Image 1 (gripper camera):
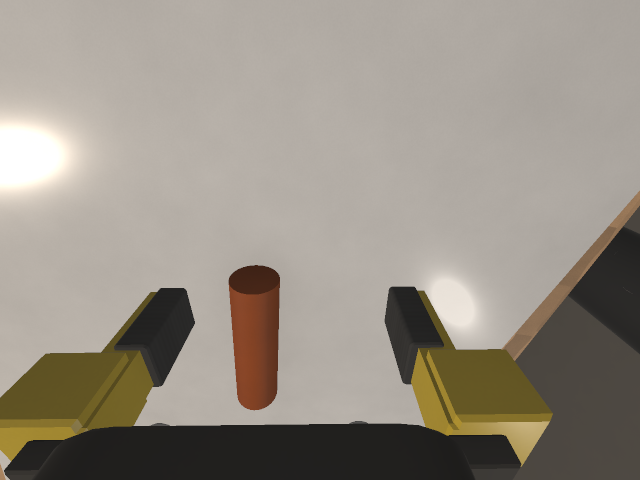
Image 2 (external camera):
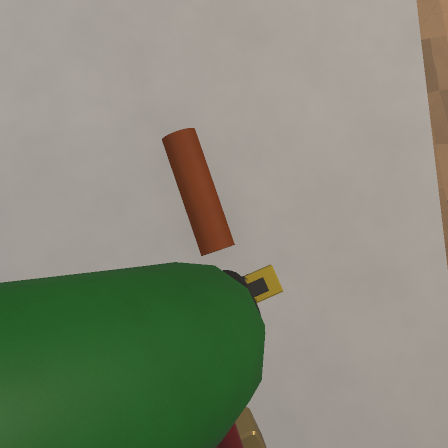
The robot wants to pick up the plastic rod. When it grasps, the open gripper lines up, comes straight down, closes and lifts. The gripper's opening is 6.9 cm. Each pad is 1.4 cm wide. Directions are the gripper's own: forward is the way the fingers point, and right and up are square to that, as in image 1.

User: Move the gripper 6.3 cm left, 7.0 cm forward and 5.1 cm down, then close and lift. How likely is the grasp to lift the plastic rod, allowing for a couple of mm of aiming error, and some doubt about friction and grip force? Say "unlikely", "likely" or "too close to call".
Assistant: unlikely

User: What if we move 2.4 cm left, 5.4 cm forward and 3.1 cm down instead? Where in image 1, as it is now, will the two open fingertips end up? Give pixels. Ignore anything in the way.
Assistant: (197, 286) and (318, 285)

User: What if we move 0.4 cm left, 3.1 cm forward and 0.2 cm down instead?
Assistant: (210, 263) and (363, 262)

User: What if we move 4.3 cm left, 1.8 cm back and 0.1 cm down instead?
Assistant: (23, 352) and (256, 350)

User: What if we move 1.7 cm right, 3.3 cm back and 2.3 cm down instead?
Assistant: (223, 442) and (460, 439)
